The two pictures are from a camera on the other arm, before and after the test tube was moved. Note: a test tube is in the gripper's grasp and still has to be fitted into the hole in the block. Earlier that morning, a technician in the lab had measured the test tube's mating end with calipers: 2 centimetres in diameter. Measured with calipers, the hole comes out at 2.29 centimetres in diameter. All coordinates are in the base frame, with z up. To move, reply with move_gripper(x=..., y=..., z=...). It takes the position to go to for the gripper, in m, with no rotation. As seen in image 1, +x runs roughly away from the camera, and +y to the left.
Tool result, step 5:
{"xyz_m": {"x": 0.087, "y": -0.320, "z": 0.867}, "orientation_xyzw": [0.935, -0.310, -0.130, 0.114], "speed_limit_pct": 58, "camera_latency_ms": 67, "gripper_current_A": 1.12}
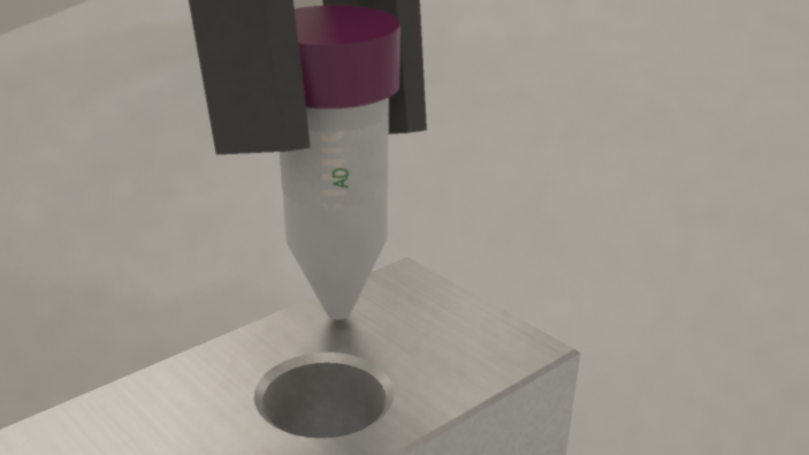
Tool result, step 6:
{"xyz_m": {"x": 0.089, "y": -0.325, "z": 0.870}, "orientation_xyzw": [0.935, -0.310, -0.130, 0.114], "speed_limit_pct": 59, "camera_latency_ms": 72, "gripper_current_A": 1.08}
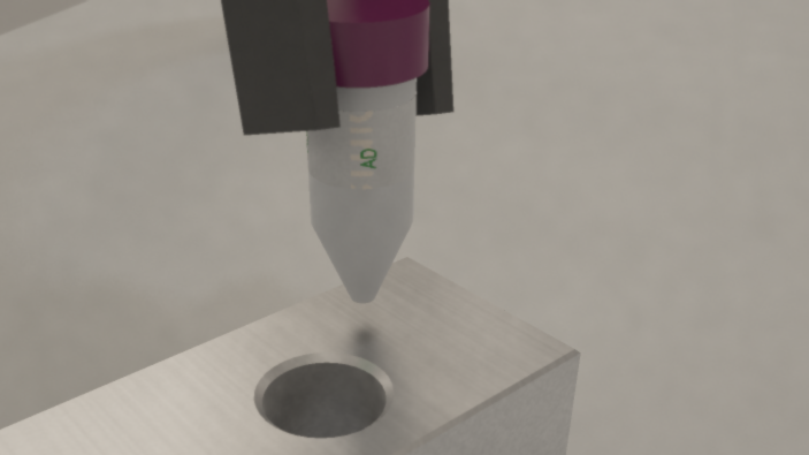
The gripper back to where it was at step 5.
move_gripper(x=0.087, y=-0.320, z=0.867)
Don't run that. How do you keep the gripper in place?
move_gripper(x=0.089, y=-0.325, z=0.870)
